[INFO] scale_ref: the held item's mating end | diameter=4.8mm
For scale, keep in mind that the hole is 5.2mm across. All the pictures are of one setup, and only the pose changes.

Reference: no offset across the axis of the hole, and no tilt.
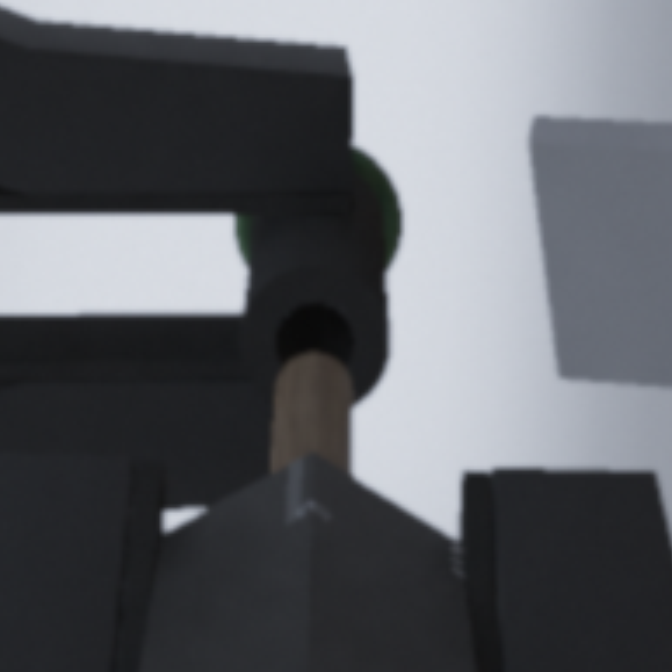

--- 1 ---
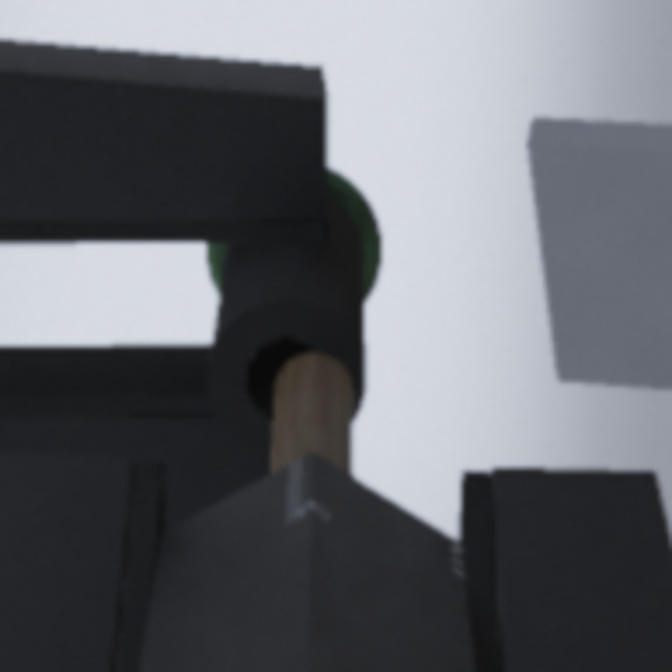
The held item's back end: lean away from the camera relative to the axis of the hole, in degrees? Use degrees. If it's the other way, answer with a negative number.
0

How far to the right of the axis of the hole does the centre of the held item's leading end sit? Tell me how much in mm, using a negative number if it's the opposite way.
2

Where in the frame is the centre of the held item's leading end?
[314, 391]

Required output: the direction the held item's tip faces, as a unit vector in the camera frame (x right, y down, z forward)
[0.01, -0.02, 1.00]

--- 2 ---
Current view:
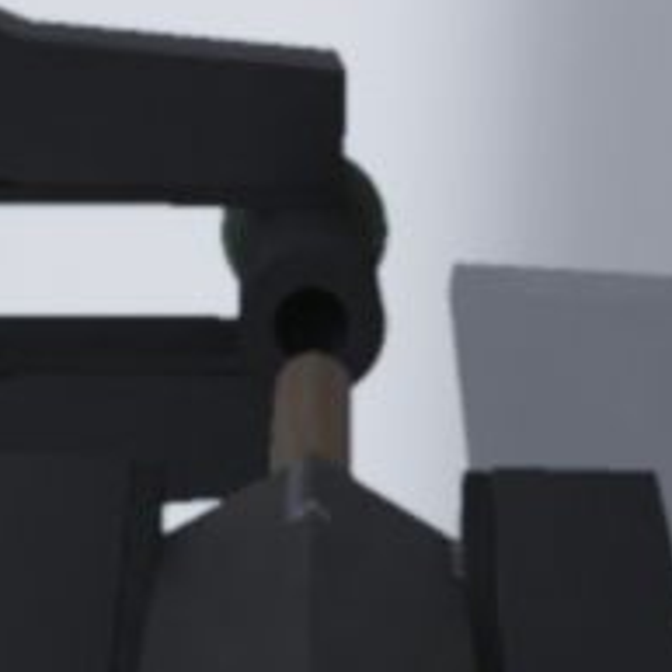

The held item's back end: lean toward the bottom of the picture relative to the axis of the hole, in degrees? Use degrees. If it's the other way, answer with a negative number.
3

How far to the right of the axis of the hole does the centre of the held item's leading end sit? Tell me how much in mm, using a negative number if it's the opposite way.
0

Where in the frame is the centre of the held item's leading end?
[314, 391]

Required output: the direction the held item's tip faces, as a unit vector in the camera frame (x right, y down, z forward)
[0.01, -0.02, 1.00]

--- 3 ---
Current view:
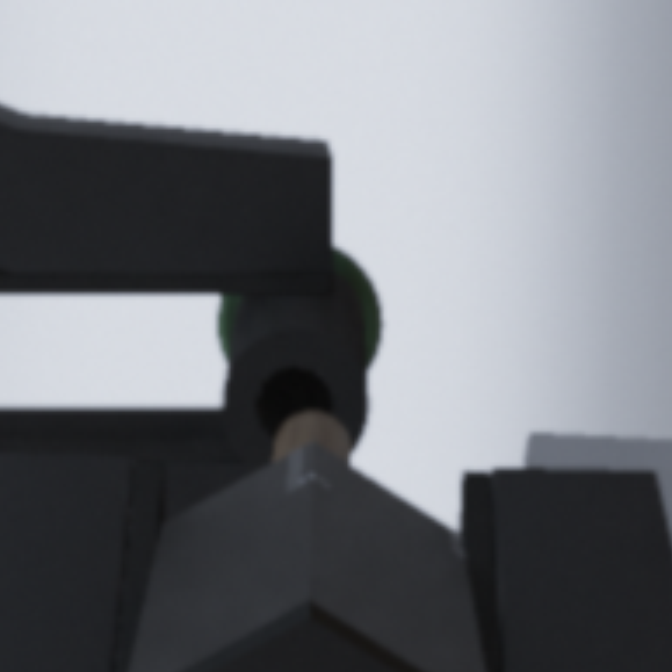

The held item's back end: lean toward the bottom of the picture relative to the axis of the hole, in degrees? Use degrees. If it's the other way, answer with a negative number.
0

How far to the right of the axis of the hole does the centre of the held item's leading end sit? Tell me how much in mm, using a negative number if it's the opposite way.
1

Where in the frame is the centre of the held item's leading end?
[313, 451]

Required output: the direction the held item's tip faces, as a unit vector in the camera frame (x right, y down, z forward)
[0.01, 0.09, 1.00]

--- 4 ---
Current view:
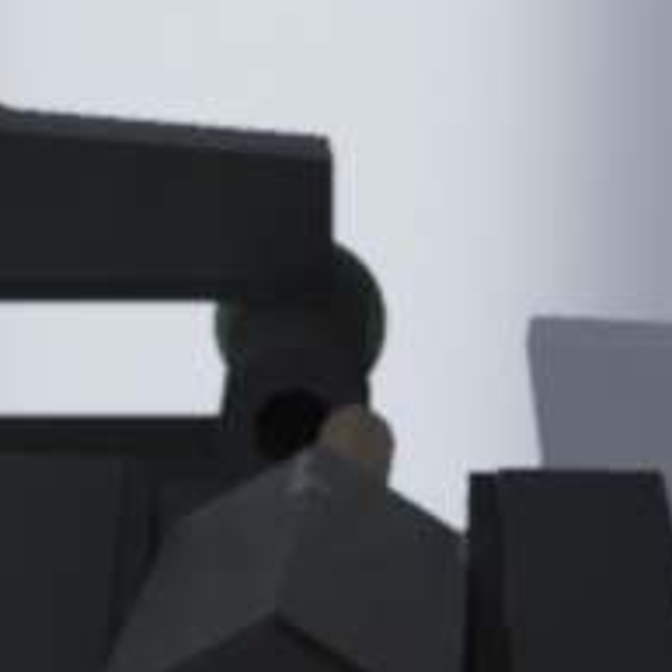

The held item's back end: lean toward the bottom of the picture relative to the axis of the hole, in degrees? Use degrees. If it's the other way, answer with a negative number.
-1

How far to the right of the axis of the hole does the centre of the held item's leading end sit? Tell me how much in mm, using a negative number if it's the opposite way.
4

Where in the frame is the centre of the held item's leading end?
[358, 444]

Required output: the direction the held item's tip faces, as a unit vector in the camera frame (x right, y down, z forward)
[0.07, 0.07, 0.99]
